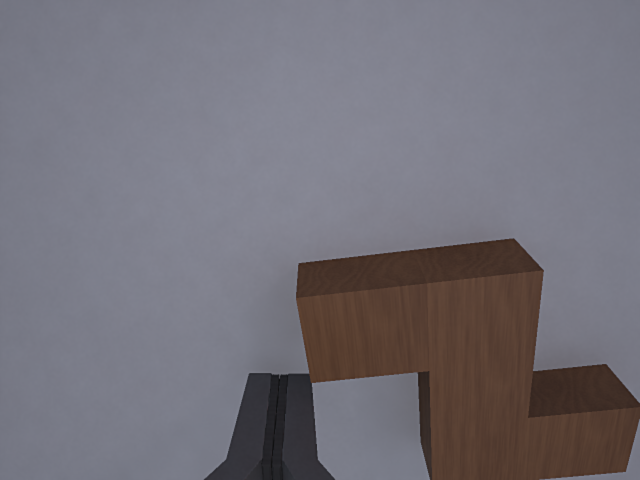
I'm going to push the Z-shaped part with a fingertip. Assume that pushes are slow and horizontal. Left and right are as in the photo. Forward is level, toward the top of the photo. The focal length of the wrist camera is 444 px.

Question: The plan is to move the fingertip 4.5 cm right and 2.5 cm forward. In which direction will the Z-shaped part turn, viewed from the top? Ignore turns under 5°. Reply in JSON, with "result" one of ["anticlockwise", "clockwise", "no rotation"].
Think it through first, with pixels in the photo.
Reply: The push goes from [280, 384] to [432, 318].
In the photo, it goes mostly right.
The center of mass is at [470, 372]. Projected to the push's height, it's at [466, 364].
The push's line passes above the center of mass.
Pushing right, above the center of mass, turns it clockwise.
Answer: {"result": "clockwise"}
